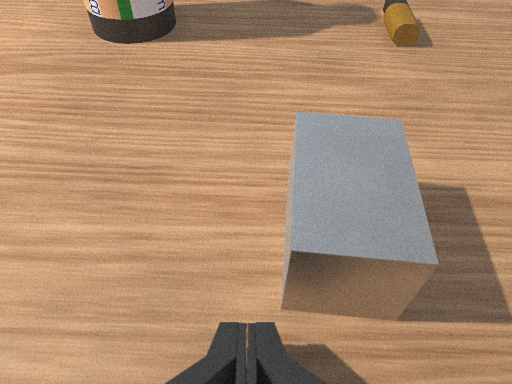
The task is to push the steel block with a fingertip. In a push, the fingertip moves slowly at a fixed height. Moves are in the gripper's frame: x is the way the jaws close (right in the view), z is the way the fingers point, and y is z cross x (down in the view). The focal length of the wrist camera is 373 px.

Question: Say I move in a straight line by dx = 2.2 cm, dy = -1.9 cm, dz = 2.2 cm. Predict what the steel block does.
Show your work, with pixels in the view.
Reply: The push goes from [246, 354] to [314, 263].
In the view, it goes mostly up.
The center of mass is at [343, 211]. Projected to the push's height, it's at [338, 227].
The push's line passes through the center of mass.
Pushing up, through the center of mass, slides it with almost no turn.
Answer: It slides along with almost no turn.
